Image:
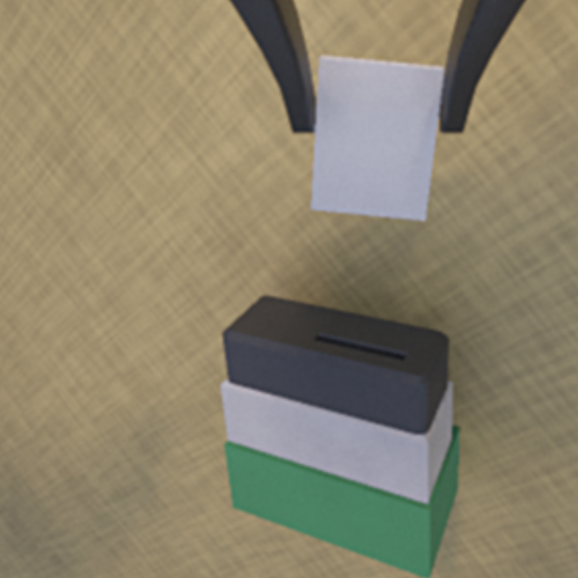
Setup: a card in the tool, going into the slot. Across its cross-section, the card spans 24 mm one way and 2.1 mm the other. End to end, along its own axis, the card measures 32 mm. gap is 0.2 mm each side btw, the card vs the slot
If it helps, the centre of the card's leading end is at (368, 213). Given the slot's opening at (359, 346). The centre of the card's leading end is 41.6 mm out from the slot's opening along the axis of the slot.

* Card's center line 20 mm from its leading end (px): (376, 122)
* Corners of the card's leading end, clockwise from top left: (312, 205), (424, 216), (425, 220), (311, 209)
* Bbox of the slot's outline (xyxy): [314, 333, 406, 359]
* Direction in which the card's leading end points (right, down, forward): [-0.09, 0.94, 0.33]
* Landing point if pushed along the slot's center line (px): (373, 375)
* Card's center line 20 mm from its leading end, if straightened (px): (365, 121)
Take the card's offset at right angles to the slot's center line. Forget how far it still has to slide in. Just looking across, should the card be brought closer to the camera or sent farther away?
farther away
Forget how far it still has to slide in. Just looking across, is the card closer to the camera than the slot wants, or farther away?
closer
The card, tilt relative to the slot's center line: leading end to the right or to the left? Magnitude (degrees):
6 degrees left
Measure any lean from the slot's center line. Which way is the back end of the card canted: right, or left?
It's canted right.
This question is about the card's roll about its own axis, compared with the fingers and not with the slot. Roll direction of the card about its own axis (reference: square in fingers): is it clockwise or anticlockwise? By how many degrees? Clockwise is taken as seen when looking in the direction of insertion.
2 degrees clockwise
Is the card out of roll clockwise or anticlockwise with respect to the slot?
Anticlockwise
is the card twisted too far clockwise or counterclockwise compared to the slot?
counterclockwise
